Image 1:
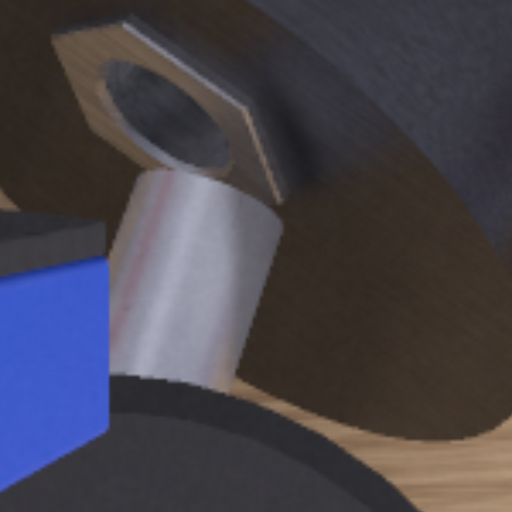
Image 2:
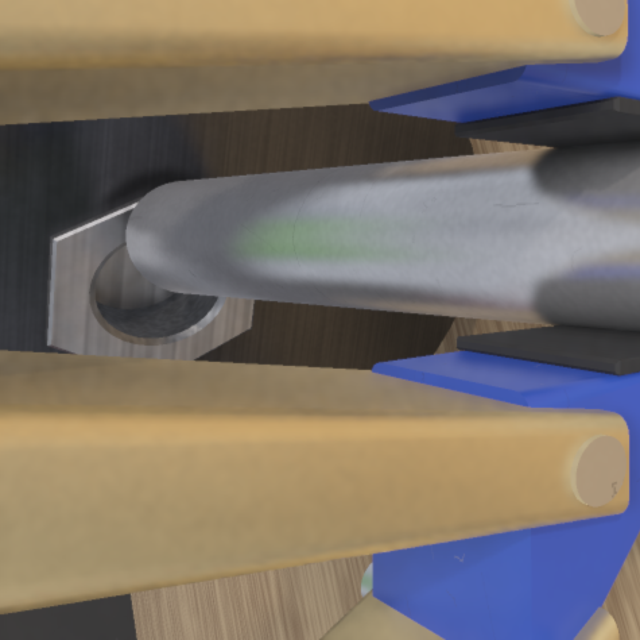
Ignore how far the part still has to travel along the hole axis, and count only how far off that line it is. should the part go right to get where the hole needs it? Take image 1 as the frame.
no

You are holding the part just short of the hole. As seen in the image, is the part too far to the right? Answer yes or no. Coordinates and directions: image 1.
Yes

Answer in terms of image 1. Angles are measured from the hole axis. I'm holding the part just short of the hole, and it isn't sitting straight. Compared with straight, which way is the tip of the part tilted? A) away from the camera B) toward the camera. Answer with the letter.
B

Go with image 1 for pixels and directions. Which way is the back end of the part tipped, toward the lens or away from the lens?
Away from the lens

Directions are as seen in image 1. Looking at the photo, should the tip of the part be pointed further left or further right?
It should be pointed further right.

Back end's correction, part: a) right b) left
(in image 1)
b
